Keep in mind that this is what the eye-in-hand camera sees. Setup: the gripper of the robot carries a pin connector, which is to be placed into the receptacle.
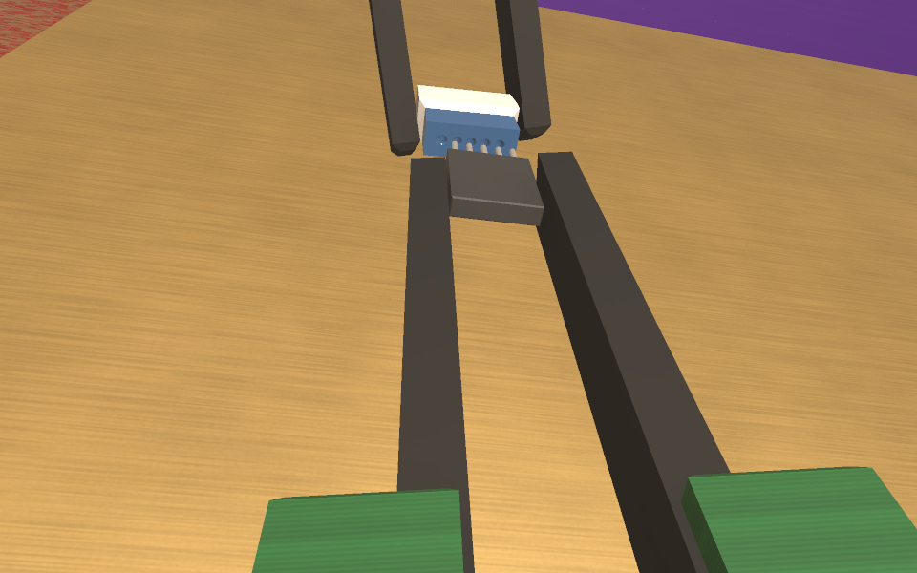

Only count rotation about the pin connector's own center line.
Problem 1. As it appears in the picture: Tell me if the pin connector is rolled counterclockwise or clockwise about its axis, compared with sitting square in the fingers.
clockwise
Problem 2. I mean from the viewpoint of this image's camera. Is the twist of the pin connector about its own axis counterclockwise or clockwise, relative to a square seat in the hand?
clockwise
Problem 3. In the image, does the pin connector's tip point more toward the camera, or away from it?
away
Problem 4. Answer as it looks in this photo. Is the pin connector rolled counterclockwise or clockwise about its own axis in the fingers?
clockwise
